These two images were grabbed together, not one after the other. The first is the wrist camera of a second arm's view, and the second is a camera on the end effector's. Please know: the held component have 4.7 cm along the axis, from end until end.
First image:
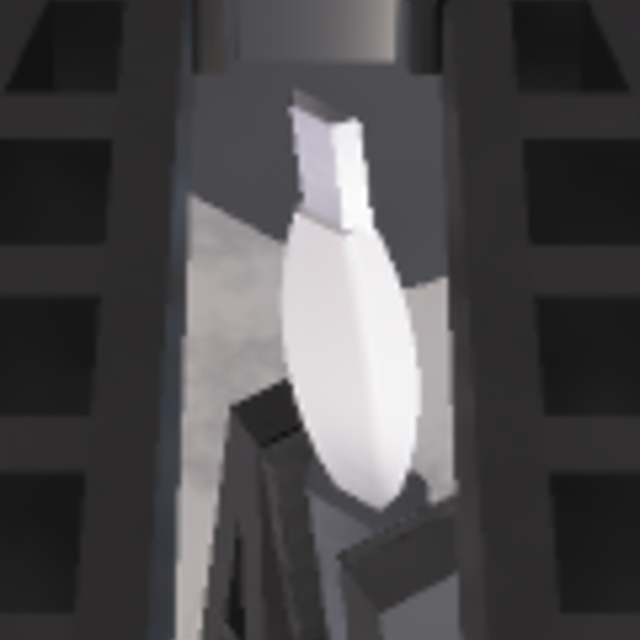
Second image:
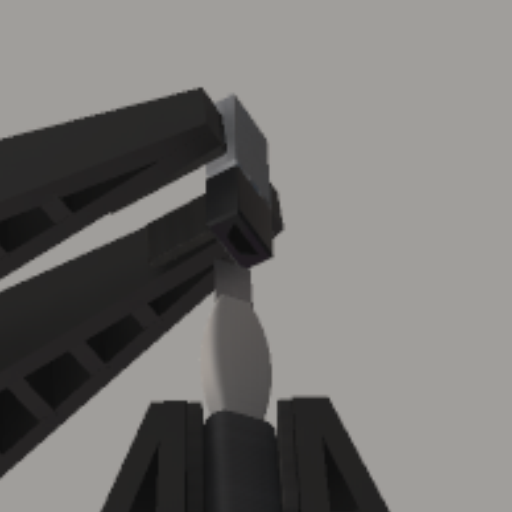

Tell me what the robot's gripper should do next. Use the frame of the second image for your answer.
Swing the held component's tail end 7° further from the camera, pivoting on its leading end. Twist it 39° clockwise, as seen from its tail end. Move the held component 1.2 mm to the right and 0.6 mm nearer to the camera. Then push it straight in.
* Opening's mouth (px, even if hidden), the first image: (317,38)
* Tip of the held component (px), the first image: (318,109)
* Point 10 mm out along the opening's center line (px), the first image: (317,185)
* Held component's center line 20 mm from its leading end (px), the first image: (352,372)
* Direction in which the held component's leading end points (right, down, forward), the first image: [-0.09, -0.83, -0.56]
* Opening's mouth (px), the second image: (240,242)
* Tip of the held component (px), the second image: (230,267)
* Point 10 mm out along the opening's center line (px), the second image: (242,300)
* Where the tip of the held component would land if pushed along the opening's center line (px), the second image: (229,247)
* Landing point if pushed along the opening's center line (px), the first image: (318,55)
